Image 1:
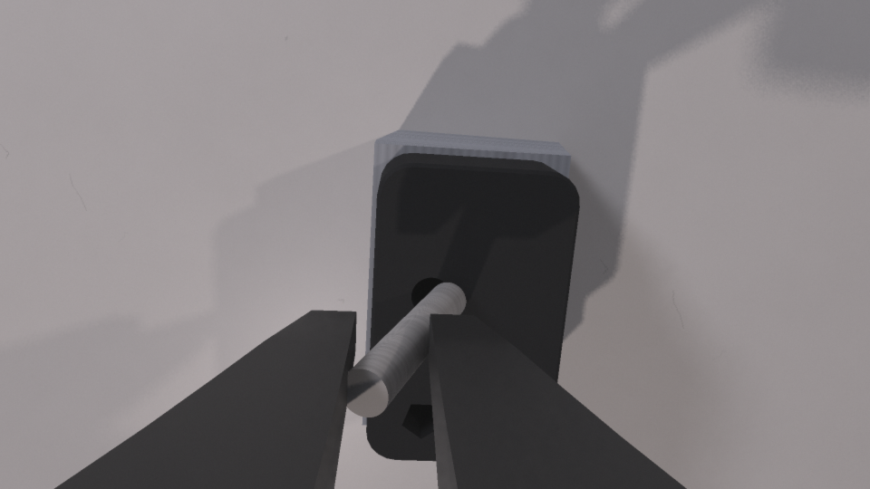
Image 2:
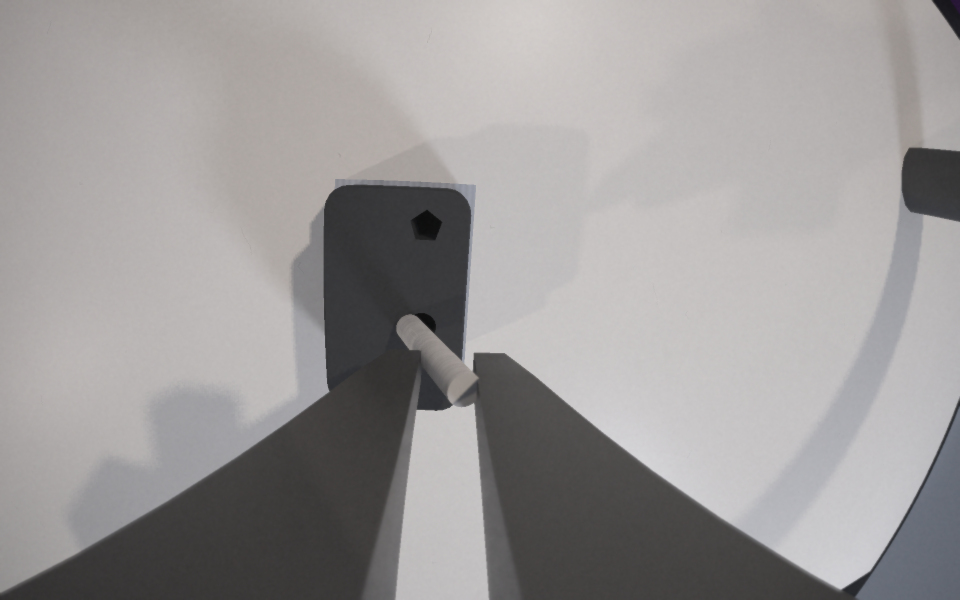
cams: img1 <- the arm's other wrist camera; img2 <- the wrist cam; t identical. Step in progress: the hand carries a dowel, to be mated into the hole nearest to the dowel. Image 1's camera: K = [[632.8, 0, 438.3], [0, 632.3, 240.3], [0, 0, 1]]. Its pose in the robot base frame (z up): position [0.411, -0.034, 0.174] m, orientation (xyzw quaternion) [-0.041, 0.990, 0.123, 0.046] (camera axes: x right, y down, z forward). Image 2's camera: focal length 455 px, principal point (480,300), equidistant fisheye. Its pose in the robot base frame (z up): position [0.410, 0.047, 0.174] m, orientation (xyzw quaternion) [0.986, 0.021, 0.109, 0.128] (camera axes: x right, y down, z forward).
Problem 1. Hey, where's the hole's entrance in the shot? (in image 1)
(431,296)

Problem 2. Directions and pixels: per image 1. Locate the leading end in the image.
(448,299)

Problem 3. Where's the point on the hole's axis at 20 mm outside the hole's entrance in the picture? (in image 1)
(436,336)

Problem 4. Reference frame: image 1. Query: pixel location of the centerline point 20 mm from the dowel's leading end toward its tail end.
(414,337)

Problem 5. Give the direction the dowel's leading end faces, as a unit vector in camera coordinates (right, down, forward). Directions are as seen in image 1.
[0.30, -0.23, 0.93]

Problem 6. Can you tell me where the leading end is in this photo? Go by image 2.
(409,327)

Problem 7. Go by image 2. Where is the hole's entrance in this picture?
(421,326)

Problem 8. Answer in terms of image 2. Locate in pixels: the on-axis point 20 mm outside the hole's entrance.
(416,352)

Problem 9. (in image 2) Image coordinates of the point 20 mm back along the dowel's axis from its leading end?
(431,352)

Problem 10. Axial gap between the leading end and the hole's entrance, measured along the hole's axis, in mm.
1.4 mm

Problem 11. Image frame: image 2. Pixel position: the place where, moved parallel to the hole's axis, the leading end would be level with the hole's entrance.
(409,325)

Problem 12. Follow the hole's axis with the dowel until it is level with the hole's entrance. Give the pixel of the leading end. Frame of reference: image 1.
(447,297)

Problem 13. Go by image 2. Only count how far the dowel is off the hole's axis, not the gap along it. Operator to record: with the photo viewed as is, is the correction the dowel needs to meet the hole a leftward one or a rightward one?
Rightward

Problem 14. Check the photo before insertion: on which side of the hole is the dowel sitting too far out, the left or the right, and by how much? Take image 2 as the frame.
The left, 3.3 mm

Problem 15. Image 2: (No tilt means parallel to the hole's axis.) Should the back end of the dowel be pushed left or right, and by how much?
Left, 20°
